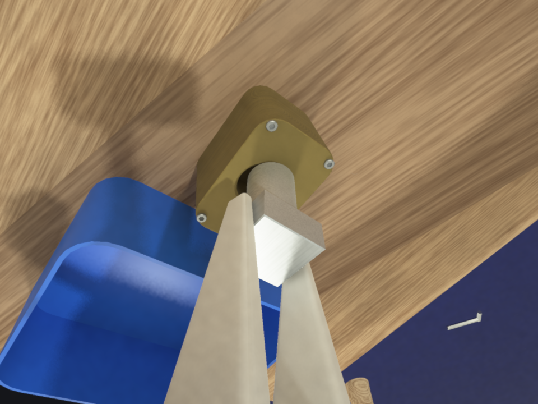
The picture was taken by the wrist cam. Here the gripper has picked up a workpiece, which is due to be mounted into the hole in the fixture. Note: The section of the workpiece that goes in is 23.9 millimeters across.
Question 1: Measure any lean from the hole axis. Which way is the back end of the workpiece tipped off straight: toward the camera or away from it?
The back end is tipped away from the camera.
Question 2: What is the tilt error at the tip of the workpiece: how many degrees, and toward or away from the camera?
3° toward the camera
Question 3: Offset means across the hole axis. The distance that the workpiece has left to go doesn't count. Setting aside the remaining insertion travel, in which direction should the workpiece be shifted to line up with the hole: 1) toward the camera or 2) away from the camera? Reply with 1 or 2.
2
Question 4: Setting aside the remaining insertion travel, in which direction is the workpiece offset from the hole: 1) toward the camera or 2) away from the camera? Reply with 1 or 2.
1
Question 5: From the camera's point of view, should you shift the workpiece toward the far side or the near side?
The far side
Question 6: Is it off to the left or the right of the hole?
right
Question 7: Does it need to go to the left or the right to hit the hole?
left
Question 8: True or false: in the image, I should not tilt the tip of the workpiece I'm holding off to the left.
False
